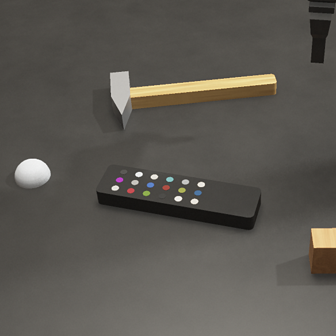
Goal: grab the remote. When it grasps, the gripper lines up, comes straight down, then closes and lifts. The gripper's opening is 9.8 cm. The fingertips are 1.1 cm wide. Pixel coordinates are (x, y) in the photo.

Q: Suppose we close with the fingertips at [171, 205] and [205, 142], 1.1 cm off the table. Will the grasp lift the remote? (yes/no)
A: no
